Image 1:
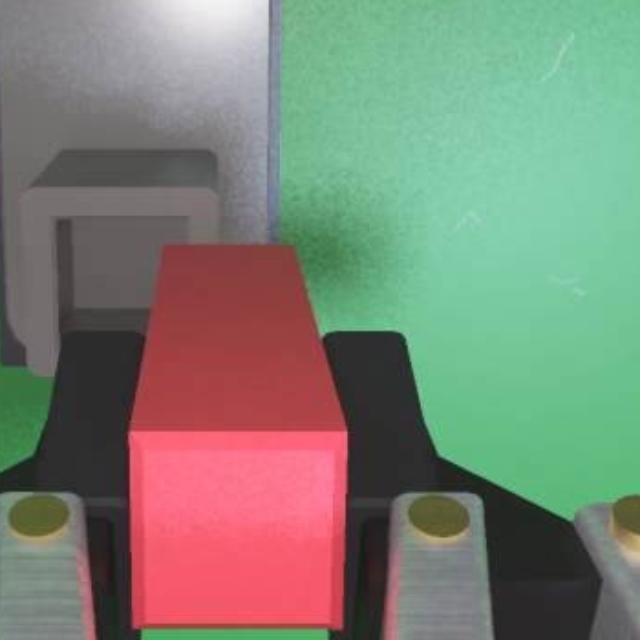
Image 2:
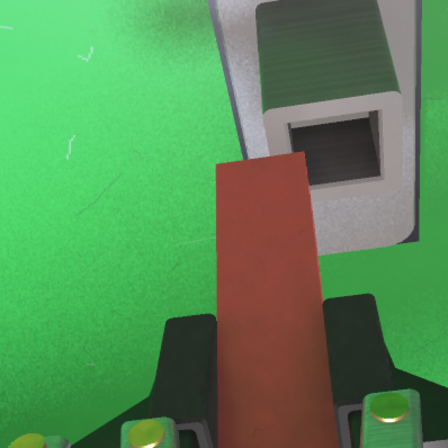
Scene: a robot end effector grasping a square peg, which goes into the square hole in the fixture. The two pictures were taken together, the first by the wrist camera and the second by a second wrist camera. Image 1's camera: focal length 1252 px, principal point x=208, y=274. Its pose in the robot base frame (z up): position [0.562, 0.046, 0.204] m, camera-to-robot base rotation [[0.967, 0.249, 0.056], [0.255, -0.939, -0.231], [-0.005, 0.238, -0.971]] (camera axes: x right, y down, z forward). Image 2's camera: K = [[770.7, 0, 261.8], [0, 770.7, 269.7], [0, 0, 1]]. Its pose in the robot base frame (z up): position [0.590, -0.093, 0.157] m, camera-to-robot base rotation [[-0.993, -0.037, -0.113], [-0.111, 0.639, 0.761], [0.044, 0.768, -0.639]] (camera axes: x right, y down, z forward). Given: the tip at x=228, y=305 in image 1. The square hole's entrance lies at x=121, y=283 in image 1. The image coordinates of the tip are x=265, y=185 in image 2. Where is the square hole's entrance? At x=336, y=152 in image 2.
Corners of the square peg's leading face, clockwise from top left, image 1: x=172, y=251, x=284, y=251, x=283, y=358, x=173, y=358
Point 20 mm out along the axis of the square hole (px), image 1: x=108, y=326
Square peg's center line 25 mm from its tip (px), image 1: x=231, y=366
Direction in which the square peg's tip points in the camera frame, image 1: [0.00, -0.24, 0.97]
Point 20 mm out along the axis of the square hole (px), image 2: x=348, y=228
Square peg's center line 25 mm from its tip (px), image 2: x=272, y=289
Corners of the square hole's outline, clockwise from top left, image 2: x=287, y=125, x=378, y=112, x=381, y=178, x=297, y=189
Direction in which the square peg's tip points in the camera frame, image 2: [-0.04, -0.77, 0.64]
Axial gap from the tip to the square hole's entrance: 7.2 mm
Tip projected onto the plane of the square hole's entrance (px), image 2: x=264, y=159
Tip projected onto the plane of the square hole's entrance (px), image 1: x=227, y=290
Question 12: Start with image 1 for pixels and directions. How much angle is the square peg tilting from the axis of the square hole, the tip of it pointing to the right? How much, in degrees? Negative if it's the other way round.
0
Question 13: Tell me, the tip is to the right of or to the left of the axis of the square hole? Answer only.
Right
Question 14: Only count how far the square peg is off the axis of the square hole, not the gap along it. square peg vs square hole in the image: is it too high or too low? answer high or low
low
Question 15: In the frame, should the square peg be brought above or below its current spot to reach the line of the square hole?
Above
